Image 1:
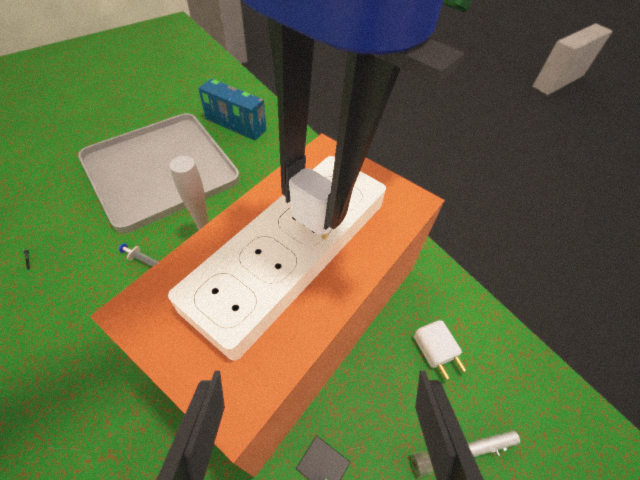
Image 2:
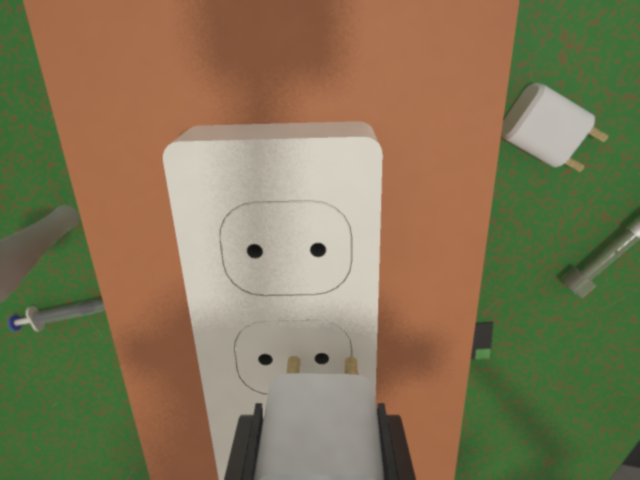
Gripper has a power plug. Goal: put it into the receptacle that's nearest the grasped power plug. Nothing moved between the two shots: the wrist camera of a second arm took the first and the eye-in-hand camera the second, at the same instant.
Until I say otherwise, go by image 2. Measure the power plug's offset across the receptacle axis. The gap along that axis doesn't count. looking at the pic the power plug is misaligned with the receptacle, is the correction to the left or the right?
to the left

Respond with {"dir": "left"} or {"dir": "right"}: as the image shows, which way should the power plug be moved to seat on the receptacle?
{"dir": "left"}

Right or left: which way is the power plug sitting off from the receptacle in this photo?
right

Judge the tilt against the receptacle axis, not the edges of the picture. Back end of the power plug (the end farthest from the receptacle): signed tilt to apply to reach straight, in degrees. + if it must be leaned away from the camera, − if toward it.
-3°

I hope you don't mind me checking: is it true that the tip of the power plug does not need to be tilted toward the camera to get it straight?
Yes

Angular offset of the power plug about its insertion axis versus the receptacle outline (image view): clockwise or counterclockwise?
clockwise
